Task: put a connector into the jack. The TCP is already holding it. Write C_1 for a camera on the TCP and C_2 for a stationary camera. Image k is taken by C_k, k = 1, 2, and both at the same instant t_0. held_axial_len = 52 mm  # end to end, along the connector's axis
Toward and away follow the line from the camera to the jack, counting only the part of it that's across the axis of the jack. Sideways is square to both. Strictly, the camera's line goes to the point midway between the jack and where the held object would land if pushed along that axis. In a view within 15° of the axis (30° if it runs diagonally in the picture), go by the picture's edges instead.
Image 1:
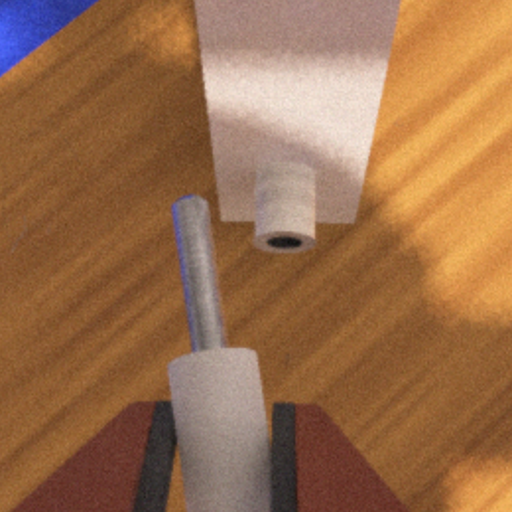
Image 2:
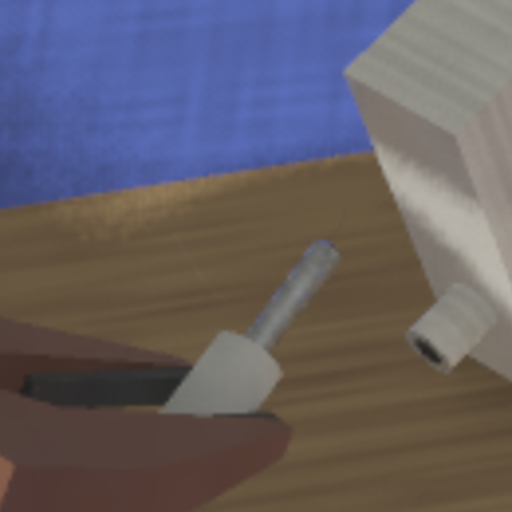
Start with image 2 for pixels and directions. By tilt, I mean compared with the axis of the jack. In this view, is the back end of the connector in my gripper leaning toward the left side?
No
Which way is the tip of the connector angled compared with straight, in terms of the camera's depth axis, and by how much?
Away from the camera, 6°
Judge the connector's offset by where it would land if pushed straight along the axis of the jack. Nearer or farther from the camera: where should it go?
farther
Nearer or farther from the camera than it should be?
nearer
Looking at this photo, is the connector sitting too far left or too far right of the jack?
It's sitting too far left.
